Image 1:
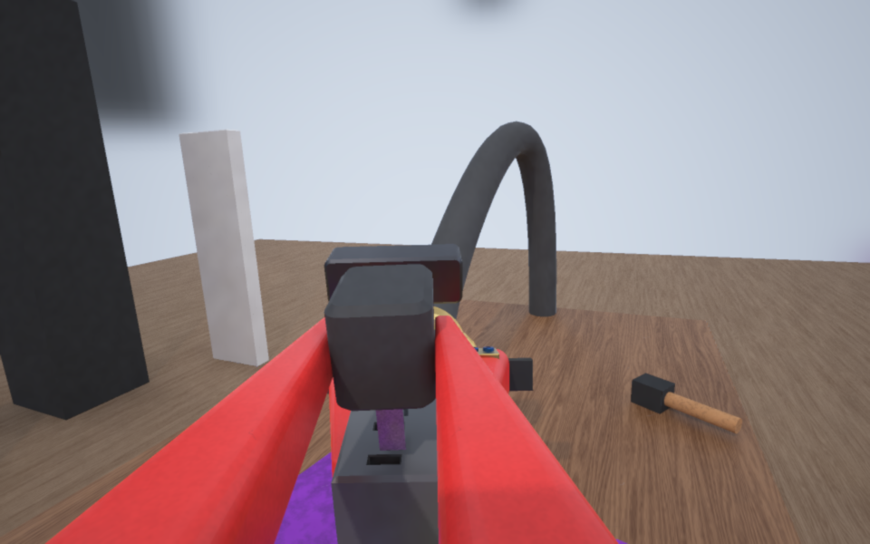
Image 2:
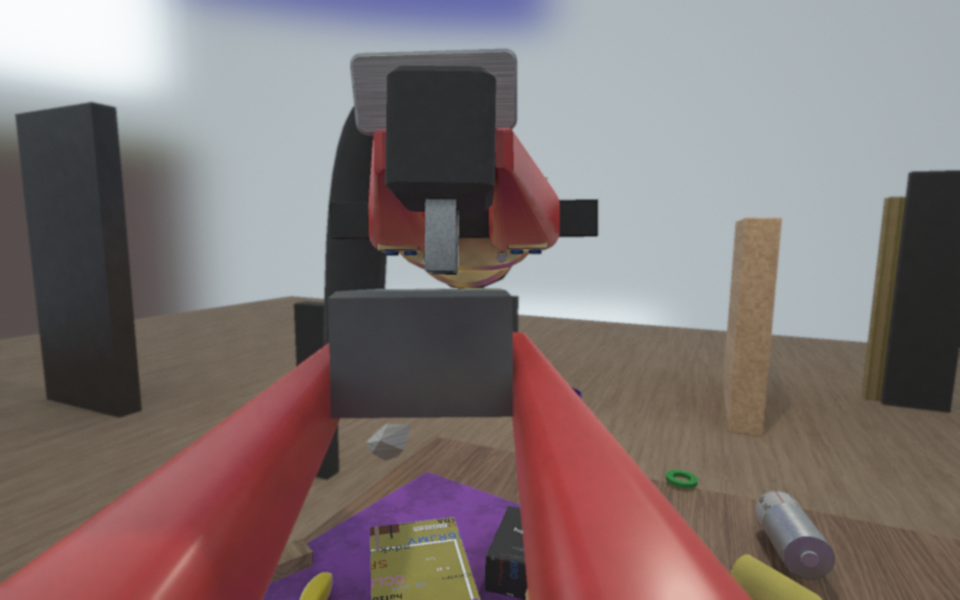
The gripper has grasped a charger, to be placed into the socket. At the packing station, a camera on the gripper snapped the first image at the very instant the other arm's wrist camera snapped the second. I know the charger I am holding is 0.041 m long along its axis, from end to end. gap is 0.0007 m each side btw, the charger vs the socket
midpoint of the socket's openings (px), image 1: [386, 442]
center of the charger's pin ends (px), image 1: [395, 431]
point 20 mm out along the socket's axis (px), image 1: [382, 374]
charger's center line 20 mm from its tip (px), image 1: [389, 363]
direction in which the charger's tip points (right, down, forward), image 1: [0.04, 0.94, 0.35]
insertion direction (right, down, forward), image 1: [0.01, 0.95, 0.32]
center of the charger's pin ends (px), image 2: [442, 273]
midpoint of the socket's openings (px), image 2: [452, 288]
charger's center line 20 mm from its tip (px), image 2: [443, 184]
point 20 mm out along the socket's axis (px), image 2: [451, 198]
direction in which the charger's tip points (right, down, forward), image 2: [-0.02, 1.00, 0.01]
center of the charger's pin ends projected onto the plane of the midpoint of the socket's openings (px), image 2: [442, 288]
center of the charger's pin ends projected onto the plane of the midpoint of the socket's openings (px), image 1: [395, 442]
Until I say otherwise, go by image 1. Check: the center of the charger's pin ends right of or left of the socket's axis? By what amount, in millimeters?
2.3 mm right
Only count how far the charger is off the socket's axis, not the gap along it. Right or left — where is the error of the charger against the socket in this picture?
Right
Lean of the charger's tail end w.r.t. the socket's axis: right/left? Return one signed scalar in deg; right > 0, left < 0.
-1.7
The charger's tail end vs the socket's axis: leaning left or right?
left
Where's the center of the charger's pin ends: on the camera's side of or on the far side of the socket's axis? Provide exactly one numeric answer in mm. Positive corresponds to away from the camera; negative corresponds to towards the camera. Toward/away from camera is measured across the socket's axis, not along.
-0.6
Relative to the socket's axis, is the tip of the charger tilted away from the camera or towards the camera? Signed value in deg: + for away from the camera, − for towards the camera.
1.1
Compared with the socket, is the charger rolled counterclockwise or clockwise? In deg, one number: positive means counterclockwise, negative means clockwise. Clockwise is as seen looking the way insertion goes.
0.0
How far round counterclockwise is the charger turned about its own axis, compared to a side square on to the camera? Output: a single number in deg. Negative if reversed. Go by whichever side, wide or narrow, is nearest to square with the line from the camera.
-7.4
